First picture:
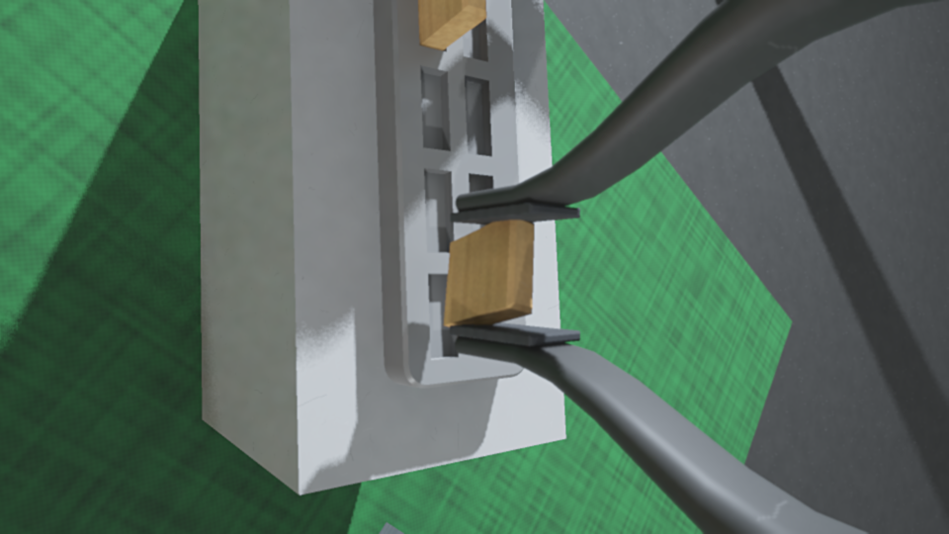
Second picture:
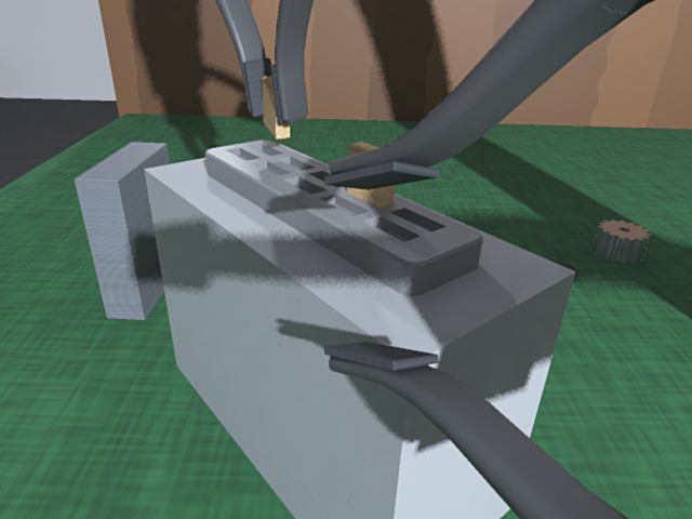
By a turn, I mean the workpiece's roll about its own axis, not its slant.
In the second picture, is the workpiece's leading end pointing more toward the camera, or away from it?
away
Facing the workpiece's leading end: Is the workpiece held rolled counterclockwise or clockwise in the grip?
counterclockwise
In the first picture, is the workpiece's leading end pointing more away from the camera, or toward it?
away
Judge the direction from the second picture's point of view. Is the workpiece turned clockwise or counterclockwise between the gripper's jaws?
clockwise
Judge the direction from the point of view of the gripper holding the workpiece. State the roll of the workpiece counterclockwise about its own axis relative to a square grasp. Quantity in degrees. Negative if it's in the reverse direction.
-14.4
